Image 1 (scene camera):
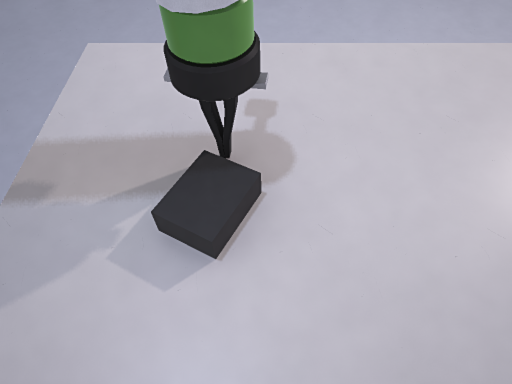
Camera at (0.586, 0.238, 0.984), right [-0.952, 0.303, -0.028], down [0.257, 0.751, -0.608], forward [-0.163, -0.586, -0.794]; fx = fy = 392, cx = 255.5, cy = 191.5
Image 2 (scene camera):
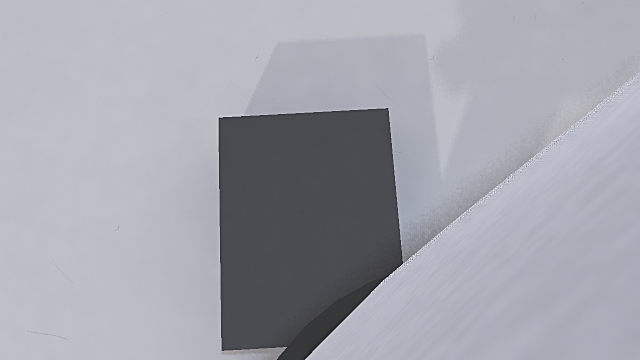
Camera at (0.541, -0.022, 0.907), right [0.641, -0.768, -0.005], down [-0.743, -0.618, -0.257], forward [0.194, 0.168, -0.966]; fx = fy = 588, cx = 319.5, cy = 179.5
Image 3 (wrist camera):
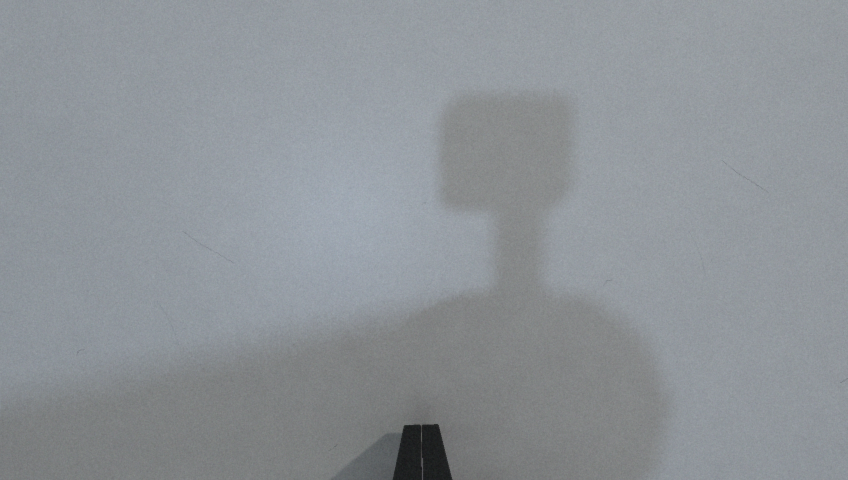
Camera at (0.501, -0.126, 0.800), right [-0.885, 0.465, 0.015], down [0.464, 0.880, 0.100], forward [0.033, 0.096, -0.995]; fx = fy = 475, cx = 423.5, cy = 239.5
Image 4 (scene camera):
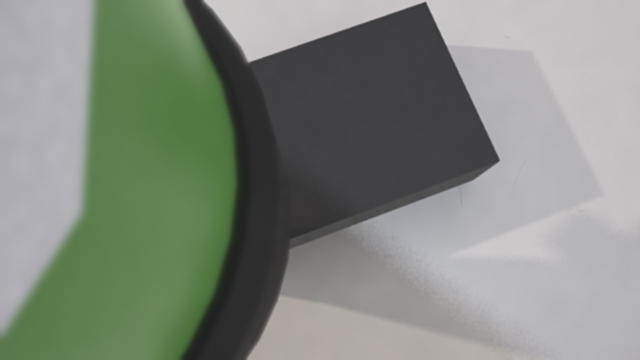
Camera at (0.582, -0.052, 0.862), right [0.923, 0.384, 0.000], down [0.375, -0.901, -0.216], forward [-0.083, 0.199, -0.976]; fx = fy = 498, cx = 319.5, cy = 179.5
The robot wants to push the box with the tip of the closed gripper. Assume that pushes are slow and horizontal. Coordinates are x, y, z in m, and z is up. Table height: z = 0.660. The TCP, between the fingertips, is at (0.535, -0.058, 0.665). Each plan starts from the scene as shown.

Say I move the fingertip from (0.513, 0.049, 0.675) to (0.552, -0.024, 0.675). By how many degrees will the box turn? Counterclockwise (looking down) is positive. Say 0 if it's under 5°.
47

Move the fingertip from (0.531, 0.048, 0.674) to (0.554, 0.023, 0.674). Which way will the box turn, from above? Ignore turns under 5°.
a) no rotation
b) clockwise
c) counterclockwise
a

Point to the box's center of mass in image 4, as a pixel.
(347, 131)
